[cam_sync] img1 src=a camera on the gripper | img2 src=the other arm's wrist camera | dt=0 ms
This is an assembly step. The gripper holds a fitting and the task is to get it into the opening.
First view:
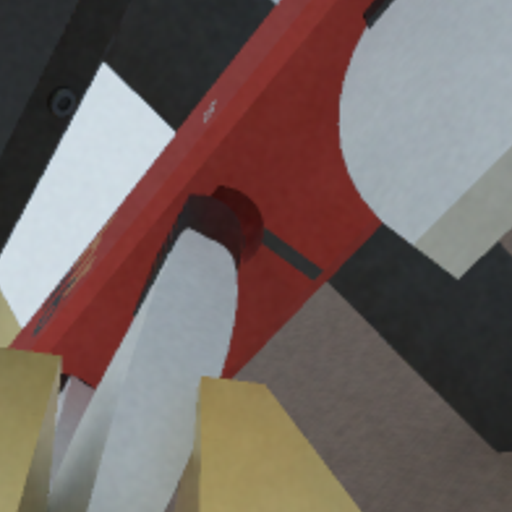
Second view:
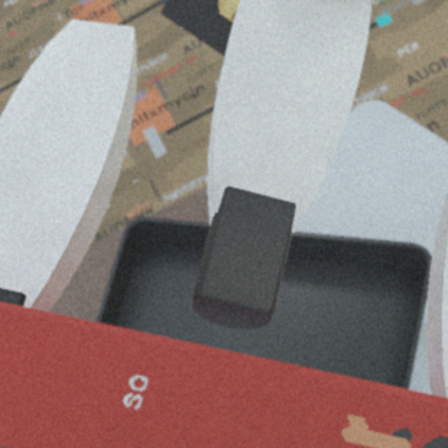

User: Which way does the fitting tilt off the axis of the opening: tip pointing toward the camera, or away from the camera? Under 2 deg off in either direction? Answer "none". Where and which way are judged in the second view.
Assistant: Away

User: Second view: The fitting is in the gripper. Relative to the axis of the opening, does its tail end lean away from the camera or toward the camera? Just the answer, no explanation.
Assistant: Toward

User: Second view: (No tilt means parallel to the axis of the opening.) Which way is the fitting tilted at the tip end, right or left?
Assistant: Right

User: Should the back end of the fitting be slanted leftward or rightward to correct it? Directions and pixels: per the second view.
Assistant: It should be slanted rightward.

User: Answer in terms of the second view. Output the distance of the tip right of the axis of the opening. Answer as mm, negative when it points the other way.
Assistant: -0.6

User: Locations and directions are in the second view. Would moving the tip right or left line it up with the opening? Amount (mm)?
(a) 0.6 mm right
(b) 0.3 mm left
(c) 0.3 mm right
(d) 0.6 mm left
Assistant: a

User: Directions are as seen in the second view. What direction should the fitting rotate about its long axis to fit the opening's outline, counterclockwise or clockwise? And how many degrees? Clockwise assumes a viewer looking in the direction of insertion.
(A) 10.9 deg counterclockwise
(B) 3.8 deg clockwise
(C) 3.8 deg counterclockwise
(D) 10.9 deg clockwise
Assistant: D

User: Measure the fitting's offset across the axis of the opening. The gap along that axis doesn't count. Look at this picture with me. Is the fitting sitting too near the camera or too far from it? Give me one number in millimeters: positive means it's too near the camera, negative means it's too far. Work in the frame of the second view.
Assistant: +2.4 mm

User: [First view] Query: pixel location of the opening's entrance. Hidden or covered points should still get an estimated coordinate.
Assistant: (216, 230)

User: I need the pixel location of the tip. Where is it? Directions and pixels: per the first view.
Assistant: (196, 238)

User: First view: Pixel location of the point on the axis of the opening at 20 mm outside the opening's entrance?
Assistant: (204, 325)

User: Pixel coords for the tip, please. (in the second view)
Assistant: (231, 312)

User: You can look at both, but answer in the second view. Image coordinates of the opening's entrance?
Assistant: (221, 370)

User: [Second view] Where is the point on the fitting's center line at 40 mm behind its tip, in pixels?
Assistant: (301, 17)

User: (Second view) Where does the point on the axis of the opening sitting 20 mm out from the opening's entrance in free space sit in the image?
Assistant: (262, 222)

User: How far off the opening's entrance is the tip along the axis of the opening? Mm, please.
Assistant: 6.0 mm

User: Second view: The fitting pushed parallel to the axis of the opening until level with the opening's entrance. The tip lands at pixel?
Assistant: (217, 360)

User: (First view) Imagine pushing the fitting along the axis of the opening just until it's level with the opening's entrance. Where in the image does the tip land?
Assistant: (199, 213)

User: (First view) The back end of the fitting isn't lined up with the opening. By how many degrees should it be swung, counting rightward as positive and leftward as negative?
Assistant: +3.4°

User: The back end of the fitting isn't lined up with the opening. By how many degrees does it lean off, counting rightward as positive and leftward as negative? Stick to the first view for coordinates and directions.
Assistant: -3.4°
